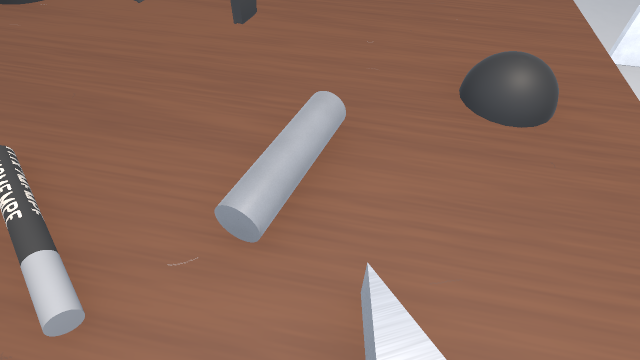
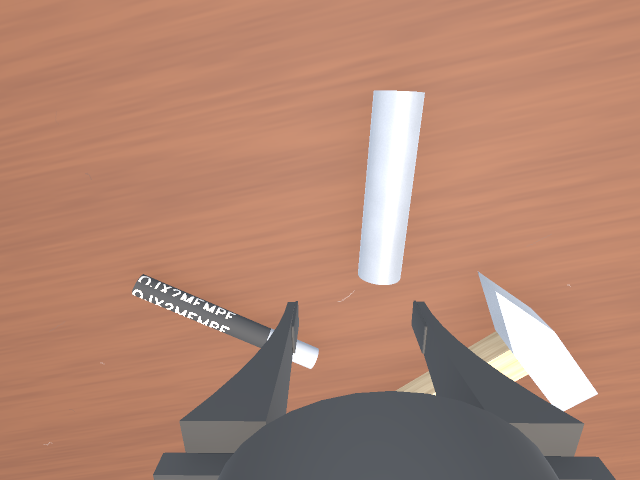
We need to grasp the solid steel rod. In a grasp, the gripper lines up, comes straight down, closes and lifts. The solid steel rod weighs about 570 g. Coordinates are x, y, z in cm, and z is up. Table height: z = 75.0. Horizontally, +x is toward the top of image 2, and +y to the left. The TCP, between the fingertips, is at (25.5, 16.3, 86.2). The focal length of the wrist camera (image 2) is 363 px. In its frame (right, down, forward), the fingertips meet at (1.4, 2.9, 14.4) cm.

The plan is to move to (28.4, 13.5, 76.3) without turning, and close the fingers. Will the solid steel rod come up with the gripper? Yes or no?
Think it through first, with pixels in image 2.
Open fingertips: (354, 187) and (427, 186)
Their height above the table: 1.3 cm
Way in: clear.
The fingers overlap it by 1.6 cm from their tips.
Width at the pads: 2.9 cm
Once gripped, the pads press on it head-on.
Weight: about 570 g
Center of mass: (388, 191), 0.2 cm horizontally from the middle of where it's gripped
The pads can hold that.
Answer: Yes

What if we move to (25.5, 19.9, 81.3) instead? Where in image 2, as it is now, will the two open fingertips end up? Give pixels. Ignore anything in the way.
(237, 261) and (322, 261)

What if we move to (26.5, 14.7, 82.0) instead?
(336, 250) and (428, 250)

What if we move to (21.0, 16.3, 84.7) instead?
(302, 377) and (397, 377)

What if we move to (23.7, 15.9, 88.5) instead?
(306, 391) and (433, 391)

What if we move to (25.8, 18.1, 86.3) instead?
(252, 307) and (366, 307)

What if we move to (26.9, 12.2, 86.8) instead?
(406, 290) and (530, 290)

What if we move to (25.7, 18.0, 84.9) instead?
(261, 291) and (365, 291)

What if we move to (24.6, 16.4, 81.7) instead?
(302, 281) and (388, 281)
